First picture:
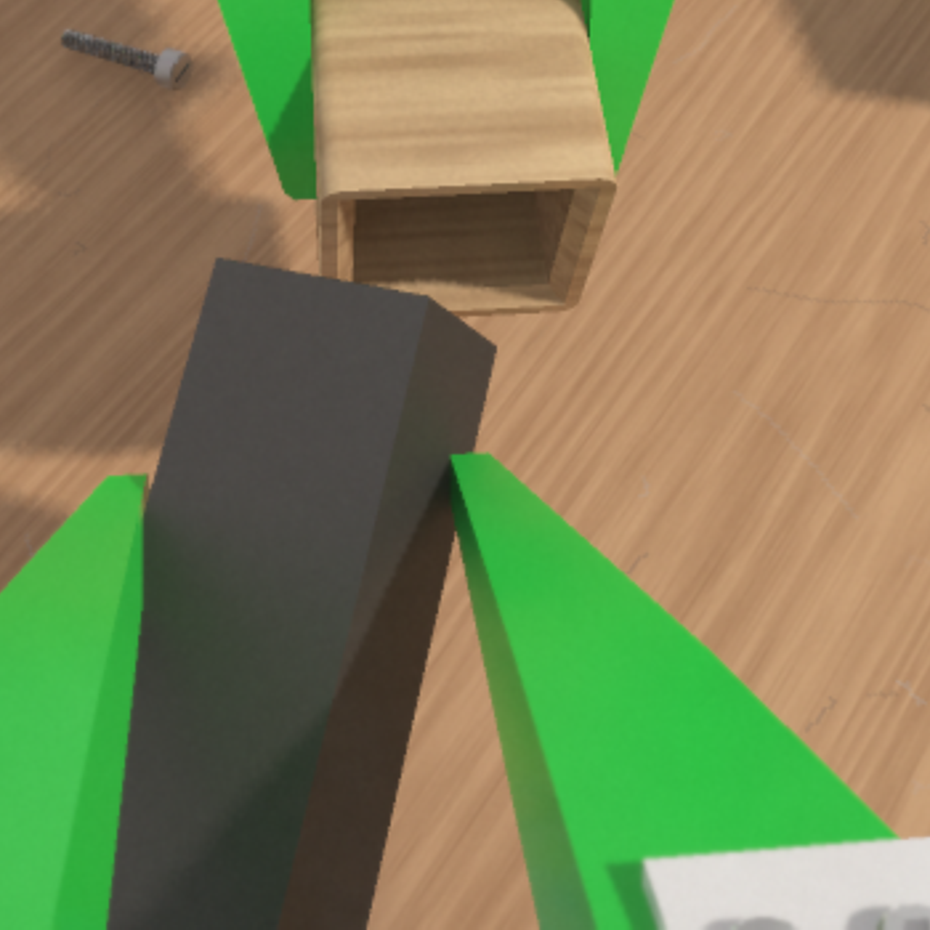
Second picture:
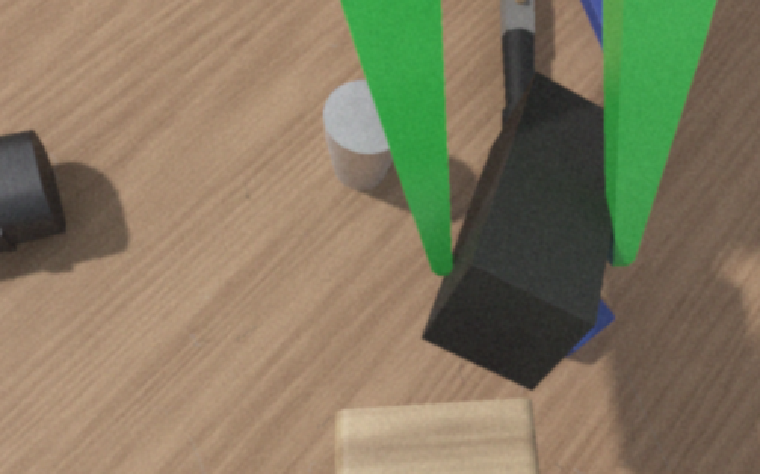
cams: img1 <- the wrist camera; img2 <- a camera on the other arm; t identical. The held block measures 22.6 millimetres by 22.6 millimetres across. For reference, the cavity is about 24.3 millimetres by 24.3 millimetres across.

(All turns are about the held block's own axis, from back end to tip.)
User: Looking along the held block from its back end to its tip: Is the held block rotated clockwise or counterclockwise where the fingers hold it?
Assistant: Counterclockwise
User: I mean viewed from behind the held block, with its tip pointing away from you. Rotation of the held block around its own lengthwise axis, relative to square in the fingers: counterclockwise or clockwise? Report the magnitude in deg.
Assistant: Counterclockwise, 24 deg
